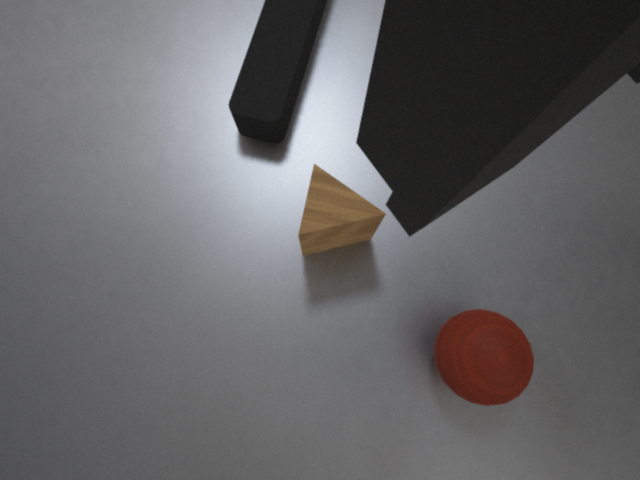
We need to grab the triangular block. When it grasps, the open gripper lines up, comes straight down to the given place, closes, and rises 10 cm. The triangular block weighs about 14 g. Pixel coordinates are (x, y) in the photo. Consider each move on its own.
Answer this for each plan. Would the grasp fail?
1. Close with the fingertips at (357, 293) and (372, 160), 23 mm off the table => No.
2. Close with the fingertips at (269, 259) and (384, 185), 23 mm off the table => No.
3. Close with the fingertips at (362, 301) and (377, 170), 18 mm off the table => No.
